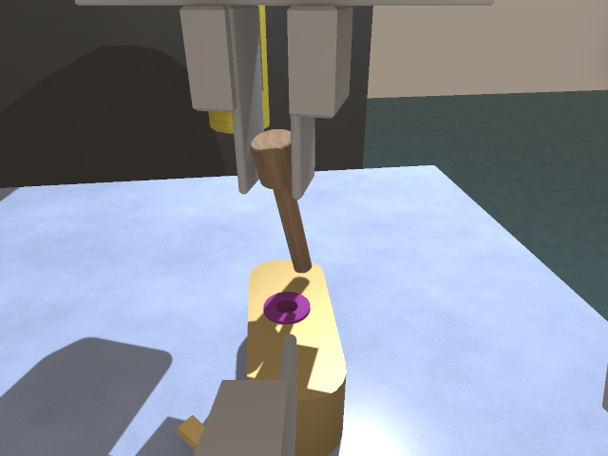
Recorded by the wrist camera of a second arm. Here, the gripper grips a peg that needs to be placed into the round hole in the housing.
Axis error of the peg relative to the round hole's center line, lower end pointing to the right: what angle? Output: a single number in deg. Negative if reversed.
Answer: +10
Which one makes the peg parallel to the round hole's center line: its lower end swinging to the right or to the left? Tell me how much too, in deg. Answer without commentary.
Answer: Left, 10 degrees
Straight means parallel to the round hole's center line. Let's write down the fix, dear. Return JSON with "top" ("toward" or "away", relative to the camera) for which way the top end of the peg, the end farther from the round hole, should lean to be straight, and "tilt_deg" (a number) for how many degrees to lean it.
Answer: {"top": "away", "tilt_deg": 11}
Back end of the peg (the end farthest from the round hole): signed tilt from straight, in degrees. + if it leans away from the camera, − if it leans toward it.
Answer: -11°
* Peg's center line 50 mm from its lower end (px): (279, 171)
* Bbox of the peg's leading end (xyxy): [296, 263, 309, 273]
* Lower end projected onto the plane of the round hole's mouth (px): (303, 274)
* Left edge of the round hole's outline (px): (276, 305)
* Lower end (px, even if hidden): (303, 268)
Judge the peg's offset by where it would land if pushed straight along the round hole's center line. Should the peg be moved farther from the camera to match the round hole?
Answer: No
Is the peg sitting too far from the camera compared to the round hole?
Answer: Yes
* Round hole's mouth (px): (286, 305)
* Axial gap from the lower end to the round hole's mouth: 3.5 mm
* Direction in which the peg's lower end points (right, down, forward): [0.17, 0.75, 0.64]
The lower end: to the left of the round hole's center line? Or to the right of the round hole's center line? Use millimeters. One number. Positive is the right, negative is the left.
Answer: +7.1
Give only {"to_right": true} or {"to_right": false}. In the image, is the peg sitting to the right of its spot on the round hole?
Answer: {"to_right": true}
